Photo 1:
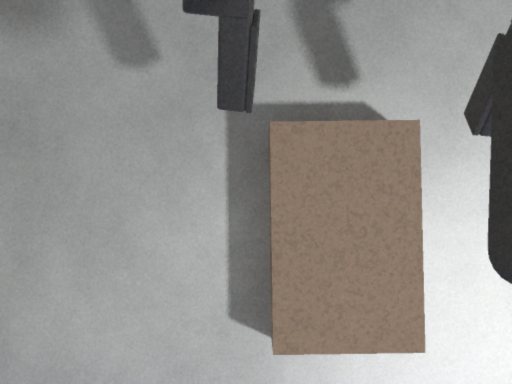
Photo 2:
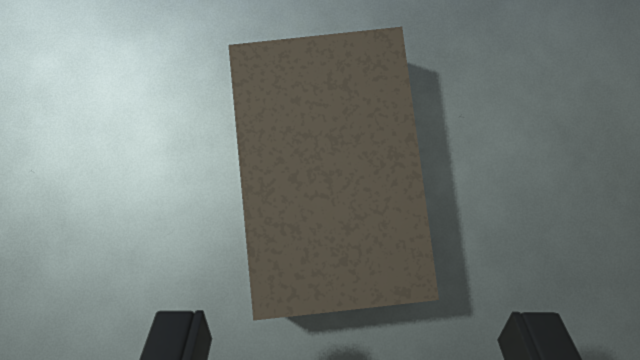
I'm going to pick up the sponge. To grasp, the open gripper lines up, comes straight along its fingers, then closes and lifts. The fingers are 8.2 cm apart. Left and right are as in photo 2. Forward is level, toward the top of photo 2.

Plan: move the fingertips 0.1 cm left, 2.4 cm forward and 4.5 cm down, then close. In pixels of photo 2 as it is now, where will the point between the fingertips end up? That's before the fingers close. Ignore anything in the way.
(341, 232)

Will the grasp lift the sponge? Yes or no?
Yes

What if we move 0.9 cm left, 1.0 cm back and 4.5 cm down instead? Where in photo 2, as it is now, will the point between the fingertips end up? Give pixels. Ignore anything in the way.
(322, 320)

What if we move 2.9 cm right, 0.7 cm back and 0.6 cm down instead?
(453, 345)

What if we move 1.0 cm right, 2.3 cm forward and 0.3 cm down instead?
(389, 241)
